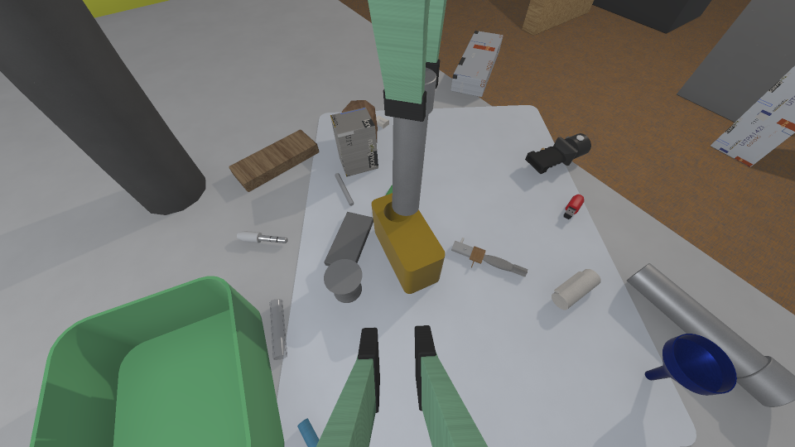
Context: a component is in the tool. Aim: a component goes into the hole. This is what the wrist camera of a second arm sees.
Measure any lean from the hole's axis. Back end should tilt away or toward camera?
toward
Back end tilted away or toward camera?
away
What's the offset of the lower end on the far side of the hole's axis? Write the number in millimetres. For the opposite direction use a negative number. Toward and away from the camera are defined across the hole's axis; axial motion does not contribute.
2.6
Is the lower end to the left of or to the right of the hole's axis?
Right
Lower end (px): (405, 206)
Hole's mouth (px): (397, 211)
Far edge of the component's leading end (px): (405, 196)
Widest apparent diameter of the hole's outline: 27 px
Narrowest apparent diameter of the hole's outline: 22 px
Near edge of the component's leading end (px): (405, 215)
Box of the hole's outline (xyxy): [383, 200, 410, 222]
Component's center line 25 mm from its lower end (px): (406, 185)
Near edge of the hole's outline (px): (397, 222)
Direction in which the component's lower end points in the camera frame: [-0.02, 0.67, 0.74]
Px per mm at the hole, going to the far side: 0.8
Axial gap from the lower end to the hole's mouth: 4.2 mm
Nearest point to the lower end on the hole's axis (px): (397, 208)
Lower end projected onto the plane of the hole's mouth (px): (405, 208)
